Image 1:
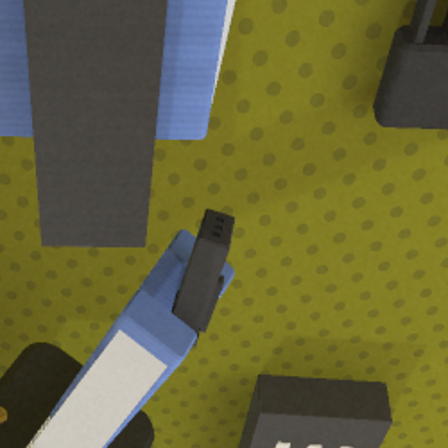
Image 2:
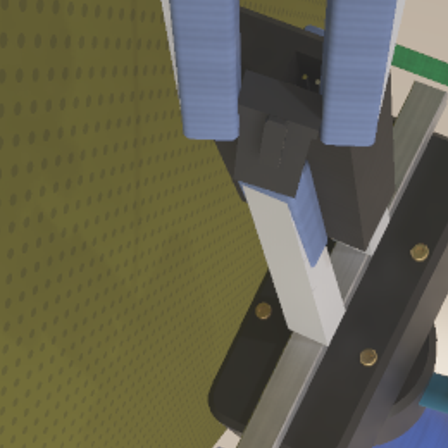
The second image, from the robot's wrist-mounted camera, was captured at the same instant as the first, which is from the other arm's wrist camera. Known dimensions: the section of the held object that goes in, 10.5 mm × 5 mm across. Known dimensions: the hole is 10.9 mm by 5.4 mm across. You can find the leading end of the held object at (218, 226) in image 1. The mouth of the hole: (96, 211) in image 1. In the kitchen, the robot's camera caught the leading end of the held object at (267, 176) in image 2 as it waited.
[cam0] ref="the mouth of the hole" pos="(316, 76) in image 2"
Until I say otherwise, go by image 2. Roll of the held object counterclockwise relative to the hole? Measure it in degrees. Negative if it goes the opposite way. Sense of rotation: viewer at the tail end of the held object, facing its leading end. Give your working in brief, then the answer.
Across its leading end, its midline runs from (236, 166) to (298, 186)
Matched to the hole, that would run from (239, 160) to (295, 192)
So it's rolled about 13° counterclockwise
Final answer: 13
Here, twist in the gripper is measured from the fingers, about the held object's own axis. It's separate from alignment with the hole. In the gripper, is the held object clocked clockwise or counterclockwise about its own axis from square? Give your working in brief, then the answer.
Across its leading end, its midline runs from (236, 166) to (298, 186)
Square in the fingers, that would run from (235, 172) to (299, 180)
So it's rolled about 12° clockwise
Final answer: Clockwise
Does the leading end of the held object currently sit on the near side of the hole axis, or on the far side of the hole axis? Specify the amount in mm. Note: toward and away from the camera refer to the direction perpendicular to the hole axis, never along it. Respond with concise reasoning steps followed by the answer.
Image 2: leading end at (267, 176), hole at (316, 76)
Image 1: leading end at (218, 226), hole at (96, 211)
Let g be the gap along the axis, d the offset away from image 2's camera, and s the offset to the right in image 2
s ≈ -12.0 mm
In image 2 it looks -11.8 mm out along the axis: 0.58 g + 0.81 d + 0.06 s = -11.8
In image 1 it looks 1.8 mm out along the axis: 0.74 g - 0.44 d + 0.51 s = 1.8
Solving: g = 1.8 mm, d = -15.0 mm
Final answer: Near side, 15.0 mm
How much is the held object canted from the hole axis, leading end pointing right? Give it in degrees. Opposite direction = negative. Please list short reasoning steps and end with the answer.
Leading end at (267, 176)
10 mm back along its center line: (275, 137)
If it were straight, that would be at (254, 141)
The difference has a component of 20.8 px right
At about 6.65 px/mm, that's 20.8 / 6.65 = 3.1 mm
Its tail end leans asin(3.1 / 10) = 18° that way, so its leading end points left
Final answer: -18
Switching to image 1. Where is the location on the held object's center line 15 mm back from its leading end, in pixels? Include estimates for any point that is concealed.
(189, 308)
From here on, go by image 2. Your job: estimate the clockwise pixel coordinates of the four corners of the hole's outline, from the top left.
(295, 50), (353, 72), (338, 101), (281, 79)
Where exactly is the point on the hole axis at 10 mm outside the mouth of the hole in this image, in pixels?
(308, 32)
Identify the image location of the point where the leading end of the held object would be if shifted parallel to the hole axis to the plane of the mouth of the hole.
(269, 182)
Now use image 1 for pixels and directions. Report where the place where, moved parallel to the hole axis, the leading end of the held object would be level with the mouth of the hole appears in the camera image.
(219, 217)
